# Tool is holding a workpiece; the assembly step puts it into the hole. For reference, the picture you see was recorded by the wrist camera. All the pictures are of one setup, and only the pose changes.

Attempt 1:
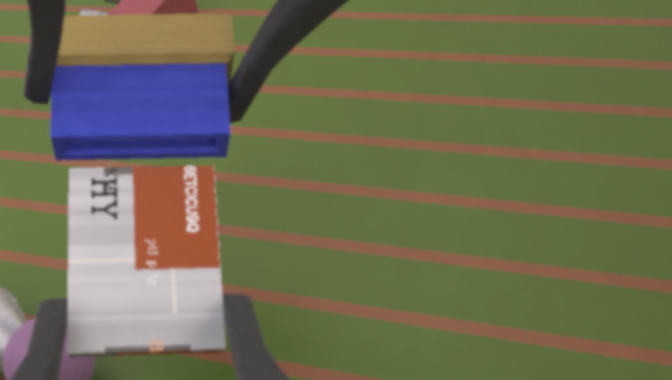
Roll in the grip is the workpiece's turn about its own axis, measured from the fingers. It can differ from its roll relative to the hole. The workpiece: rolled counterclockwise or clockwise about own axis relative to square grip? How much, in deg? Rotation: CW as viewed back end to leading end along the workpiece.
0.0°
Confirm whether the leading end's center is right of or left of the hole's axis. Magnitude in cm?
0.00 cm
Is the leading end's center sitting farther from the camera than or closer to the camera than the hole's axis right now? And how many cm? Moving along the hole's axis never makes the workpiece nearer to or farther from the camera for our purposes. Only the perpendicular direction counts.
0.00 cm
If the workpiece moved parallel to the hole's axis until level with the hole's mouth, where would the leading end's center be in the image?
(141, 147)

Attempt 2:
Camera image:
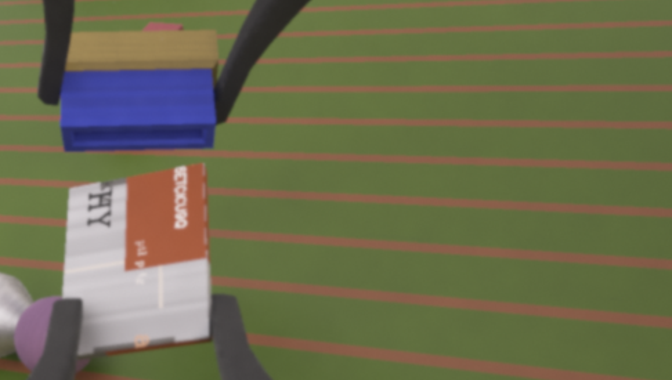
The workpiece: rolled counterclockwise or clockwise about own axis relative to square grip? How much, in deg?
counterclockwise, 18.1°
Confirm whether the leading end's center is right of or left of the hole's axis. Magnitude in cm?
left, 0.05 cm
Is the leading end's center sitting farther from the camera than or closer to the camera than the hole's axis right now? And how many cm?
closer, 1.23 cm
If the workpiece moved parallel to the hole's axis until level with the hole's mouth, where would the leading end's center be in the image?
(134, 94)

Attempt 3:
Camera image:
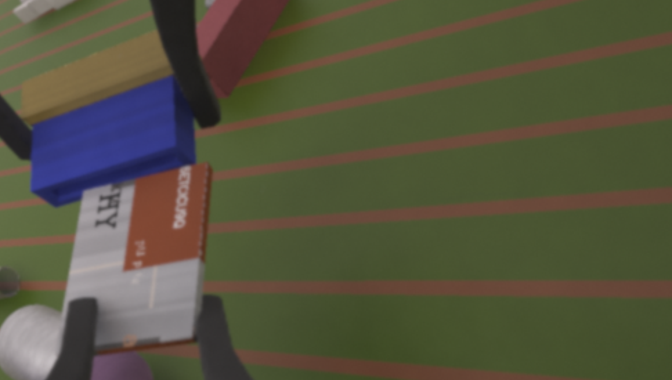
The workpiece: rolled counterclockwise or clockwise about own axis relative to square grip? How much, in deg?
counterclockwise, 27.9°
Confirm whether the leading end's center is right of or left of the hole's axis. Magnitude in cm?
right, 0.60 cm
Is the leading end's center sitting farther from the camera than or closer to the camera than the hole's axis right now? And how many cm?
closer, 0.41 cm
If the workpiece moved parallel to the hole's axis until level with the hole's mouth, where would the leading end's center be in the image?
(146, 166)

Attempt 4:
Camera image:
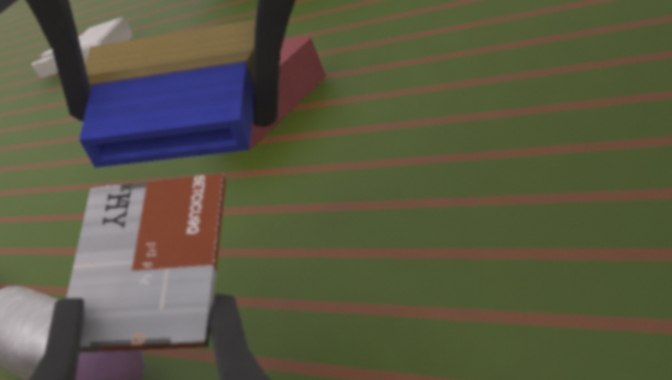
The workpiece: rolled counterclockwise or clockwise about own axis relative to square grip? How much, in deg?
counterclockwise, 18.1°
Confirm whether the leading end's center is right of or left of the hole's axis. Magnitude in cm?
0.00 cm
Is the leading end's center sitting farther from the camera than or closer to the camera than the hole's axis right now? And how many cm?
0.00 cm
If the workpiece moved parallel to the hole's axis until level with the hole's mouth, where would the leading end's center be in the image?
(163, 145)

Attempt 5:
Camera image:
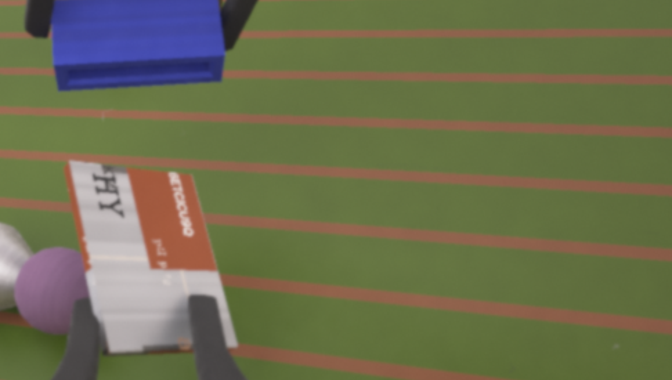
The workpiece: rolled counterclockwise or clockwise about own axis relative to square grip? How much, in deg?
clockwise, 32.0°
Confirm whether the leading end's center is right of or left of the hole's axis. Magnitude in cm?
left, 0.30 cm
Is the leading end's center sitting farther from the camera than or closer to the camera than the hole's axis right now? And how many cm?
closer, 0.14 cm
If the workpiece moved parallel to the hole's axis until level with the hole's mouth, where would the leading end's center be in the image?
(122, 70)

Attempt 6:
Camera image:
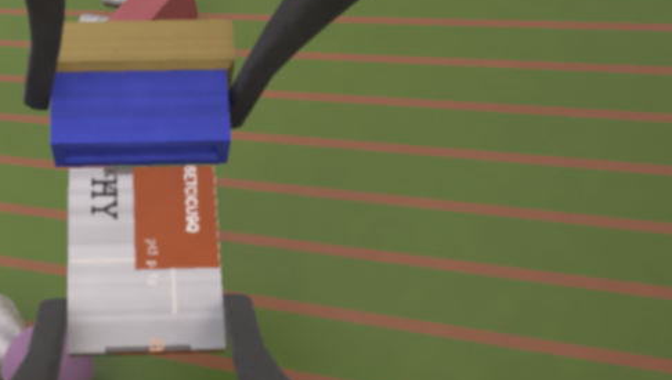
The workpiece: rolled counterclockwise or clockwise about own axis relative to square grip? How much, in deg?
0.0°
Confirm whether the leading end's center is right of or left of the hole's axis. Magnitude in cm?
0.00 cm
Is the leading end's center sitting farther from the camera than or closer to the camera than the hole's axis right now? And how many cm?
farther, 0.03 cm
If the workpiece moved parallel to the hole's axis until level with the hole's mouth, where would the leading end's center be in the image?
(141, 154)

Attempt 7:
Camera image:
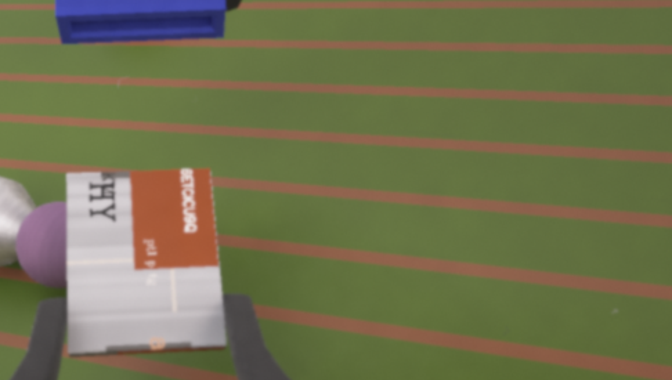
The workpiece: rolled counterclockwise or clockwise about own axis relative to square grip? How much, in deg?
0.0°
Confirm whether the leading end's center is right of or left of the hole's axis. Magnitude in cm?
left, 0.12 cm
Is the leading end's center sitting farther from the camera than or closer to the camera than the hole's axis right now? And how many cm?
farther, 0.26 cm
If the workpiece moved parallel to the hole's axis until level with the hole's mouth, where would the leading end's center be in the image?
(135, 37)

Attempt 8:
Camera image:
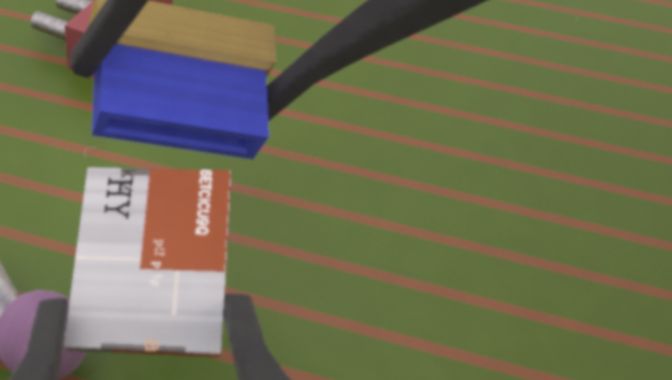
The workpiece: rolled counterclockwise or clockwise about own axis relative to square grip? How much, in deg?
counterclockwise, 6.3°
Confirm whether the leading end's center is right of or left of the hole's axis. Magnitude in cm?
left, 0.36 cm
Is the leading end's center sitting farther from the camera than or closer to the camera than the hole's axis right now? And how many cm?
closer, 0.10 cm
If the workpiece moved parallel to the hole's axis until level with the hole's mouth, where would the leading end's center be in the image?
(159, 133)
